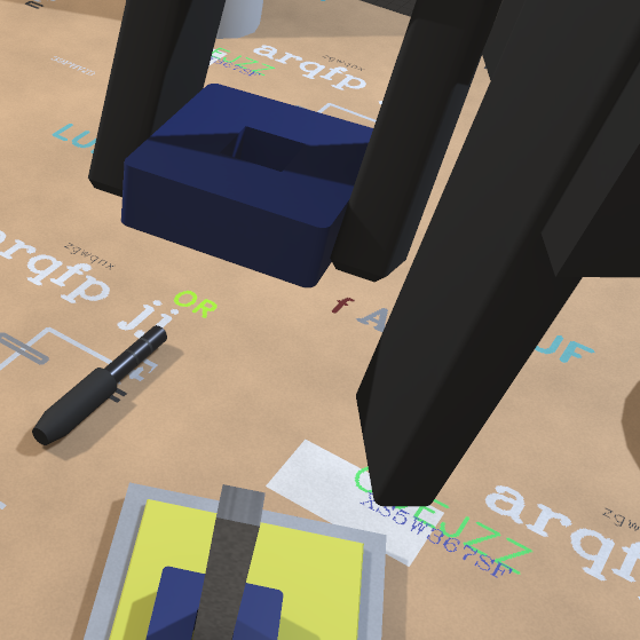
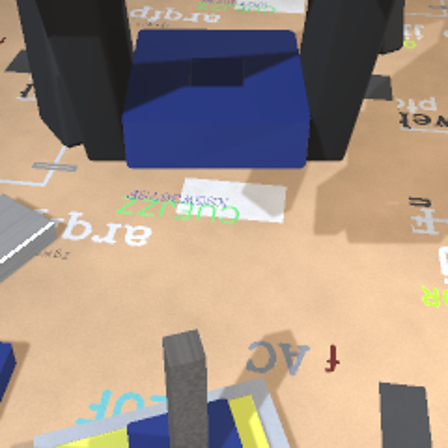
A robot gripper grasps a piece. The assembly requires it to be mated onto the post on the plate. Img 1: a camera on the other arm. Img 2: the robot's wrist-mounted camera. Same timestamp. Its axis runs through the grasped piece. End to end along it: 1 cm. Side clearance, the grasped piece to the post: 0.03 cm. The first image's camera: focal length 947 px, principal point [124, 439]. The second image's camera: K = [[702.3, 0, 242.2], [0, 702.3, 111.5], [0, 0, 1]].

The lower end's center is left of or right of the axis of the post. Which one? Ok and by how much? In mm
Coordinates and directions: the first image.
7.6 mm left
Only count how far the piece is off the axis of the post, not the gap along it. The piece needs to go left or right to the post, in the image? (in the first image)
Right
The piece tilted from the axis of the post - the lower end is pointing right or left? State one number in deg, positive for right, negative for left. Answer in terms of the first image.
0
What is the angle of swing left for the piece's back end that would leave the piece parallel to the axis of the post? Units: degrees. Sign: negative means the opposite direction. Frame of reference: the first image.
0
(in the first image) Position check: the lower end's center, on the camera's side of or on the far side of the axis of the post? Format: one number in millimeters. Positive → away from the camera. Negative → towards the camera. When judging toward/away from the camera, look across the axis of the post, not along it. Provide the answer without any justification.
2.4
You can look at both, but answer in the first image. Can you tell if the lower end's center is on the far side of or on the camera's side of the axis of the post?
far side
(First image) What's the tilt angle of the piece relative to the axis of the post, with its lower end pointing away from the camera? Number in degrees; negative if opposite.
-2
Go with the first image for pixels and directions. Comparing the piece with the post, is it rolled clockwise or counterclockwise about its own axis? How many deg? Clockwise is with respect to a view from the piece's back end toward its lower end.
15 degrees clockwise
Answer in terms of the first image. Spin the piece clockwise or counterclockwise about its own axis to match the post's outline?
counterclockwise
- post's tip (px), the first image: [241, 504]
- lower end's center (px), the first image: [252, 208]
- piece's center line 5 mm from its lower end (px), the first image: [258, 178]
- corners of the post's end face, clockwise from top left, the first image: [222, 484], [265, 492], [259, 526], [215, 517]
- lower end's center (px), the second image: [216, 116]
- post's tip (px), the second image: [184, 347]
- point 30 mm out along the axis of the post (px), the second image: [179, 256]
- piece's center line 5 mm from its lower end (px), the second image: [216, 94]
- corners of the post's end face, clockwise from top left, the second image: [162, 337], [197, 328], [206, 358], [169, 367]
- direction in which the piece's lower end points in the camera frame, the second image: [-0.02, 0.81, 0.59]
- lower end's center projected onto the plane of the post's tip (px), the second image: [218, 347]
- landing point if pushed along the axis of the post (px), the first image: [205, 488]
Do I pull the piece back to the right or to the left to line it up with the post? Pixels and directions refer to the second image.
left
